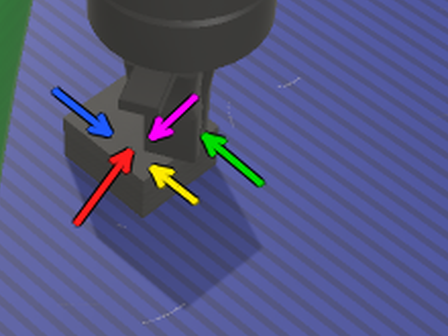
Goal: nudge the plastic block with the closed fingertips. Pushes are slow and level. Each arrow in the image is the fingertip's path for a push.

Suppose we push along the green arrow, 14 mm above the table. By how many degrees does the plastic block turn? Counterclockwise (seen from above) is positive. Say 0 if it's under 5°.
22
